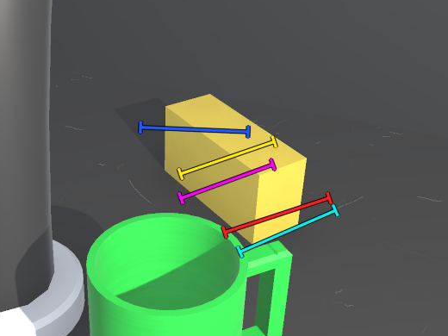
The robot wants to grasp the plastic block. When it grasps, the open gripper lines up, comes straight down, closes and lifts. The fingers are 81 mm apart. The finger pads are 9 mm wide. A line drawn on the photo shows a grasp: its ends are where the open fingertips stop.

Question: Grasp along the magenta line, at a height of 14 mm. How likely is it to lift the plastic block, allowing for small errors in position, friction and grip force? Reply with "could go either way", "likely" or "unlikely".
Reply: likely
